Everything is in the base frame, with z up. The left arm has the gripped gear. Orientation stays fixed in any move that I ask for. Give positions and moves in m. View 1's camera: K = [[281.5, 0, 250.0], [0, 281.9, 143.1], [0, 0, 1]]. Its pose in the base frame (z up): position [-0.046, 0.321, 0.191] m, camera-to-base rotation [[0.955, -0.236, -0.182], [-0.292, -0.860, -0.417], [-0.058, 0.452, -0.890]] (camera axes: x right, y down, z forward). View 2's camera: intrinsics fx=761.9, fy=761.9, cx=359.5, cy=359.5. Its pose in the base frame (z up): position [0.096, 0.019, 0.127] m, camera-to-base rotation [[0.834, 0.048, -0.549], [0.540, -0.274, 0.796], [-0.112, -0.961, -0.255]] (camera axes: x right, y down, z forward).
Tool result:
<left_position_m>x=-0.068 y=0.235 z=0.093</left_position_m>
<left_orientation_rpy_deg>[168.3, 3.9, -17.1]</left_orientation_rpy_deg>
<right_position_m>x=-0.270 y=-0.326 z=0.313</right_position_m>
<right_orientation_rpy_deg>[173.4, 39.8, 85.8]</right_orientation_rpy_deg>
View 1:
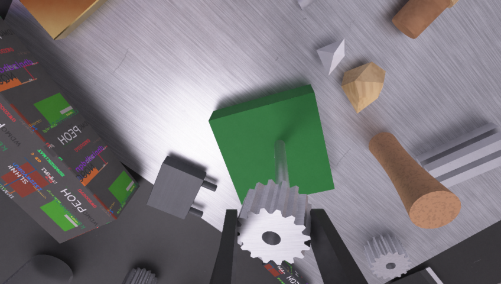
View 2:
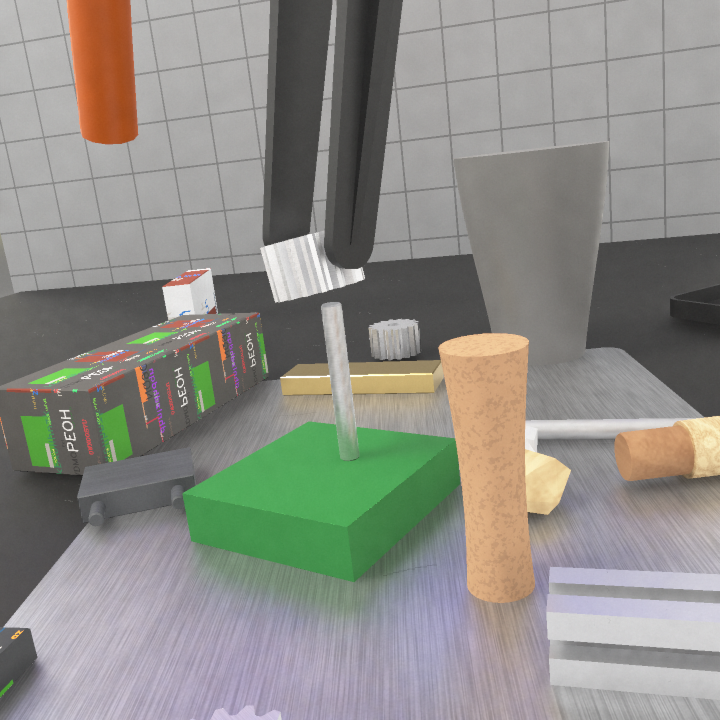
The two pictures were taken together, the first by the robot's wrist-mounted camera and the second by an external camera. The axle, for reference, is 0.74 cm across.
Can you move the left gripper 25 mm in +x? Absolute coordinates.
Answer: x=-0.043 y=0.235 z=0.093
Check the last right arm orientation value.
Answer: [173.4, 39.8, 85.8]
